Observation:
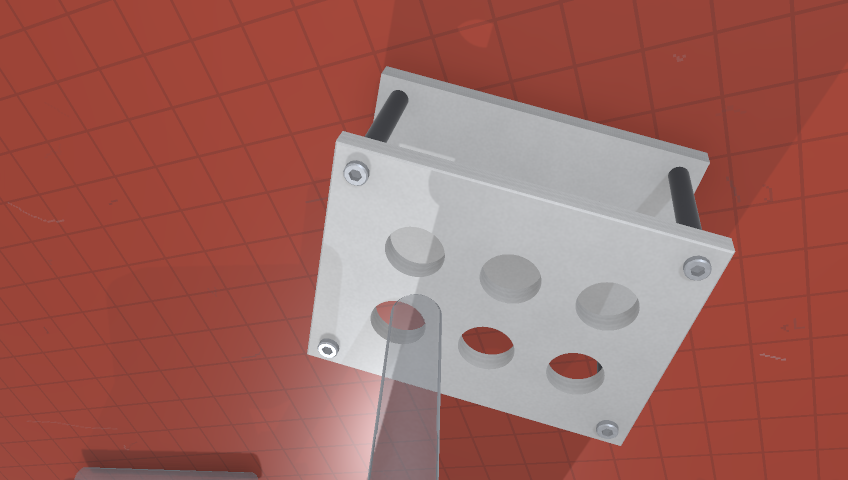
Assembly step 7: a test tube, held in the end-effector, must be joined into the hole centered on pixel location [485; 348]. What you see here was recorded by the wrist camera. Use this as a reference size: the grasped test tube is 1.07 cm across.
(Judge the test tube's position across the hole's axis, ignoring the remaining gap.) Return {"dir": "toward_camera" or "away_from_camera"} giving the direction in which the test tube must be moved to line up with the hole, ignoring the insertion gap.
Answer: {"dir": "away_from_camera"}

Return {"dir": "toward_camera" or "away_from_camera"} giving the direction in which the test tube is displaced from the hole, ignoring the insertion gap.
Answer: {"dir": "toward_camera"}

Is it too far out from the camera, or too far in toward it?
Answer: Too far in toward the camera, 18.2 mm.

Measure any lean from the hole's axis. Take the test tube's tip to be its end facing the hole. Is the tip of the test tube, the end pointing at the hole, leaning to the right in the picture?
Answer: No

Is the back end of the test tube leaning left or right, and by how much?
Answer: Right, 8°

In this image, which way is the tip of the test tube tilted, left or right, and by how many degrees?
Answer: Left, 8 degrees

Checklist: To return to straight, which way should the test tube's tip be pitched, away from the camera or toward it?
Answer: The tip should be pitched 9° toward the camera.

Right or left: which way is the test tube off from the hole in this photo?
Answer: It's off to the left.

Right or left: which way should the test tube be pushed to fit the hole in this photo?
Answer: It should be pushed to the right.

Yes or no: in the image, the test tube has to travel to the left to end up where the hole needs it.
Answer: No
